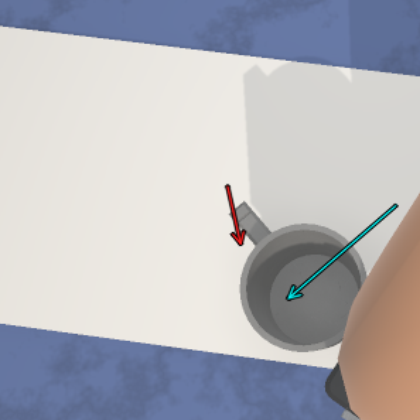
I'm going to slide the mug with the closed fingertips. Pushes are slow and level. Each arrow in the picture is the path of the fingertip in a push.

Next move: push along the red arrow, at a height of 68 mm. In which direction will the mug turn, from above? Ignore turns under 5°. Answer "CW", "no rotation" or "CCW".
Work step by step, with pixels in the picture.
The push goes from [227, 186] to [240, 243].
In the picture, it goes mostly down.
The center of mass is at [304, 286]. Projected to the push's height, it's at [301, 283].
The push's line passes left of the center of mass.
Pushing down, left of the center of mass, turns it counterclockwise.
Answer: CCW
